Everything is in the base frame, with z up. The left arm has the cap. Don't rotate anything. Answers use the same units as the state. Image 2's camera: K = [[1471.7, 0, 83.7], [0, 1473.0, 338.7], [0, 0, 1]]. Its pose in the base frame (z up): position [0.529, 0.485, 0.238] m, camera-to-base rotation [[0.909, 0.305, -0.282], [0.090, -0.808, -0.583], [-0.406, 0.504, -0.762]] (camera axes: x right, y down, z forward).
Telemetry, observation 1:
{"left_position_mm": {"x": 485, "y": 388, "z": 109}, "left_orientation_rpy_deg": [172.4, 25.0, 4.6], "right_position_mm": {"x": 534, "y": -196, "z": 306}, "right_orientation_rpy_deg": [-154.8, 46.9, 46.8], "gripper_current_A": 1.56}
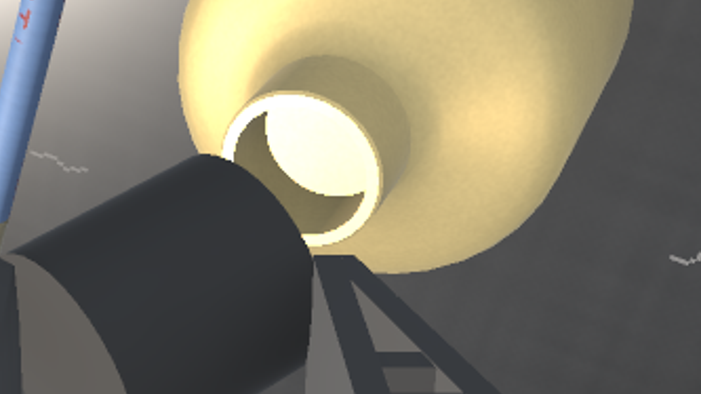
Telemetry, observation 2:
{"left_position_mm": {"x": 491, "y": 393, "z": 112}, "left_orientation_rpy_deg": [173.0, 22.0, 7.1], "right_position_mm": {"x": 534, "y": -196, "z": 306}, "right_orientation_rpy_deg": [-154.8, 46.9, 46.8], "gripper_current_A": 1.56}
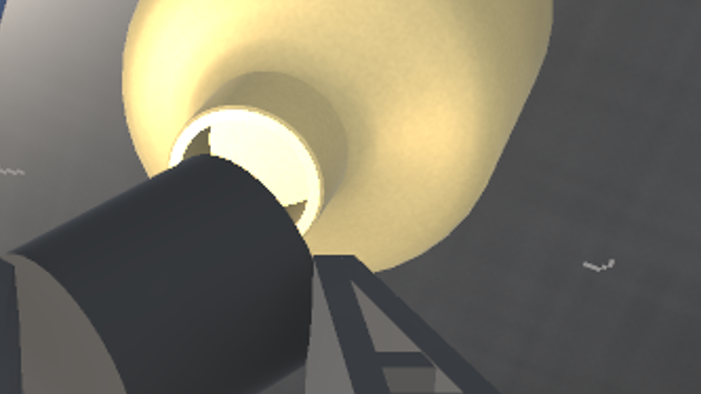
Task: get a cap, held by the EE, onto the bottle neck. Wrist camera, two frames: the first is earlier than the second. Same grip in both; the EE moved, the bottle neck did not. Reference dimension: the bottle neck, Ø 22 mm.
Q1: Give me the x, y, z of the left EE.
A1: {"x": 491, "y": 393, "z": 112}
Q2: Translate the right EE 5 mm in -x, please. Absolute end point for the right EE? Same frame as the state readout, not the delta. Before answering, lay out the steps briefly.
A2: Now at {"x": 534, "y": -196, "z": 306}
Move by {"x": -5, "y": 0, "z": 0}
x: 534 - 5 = 529
y: -196 + 0 = -196
z: 306 + 0 = 306
Answer: {"x": 529, "y": -196, "z": 306}
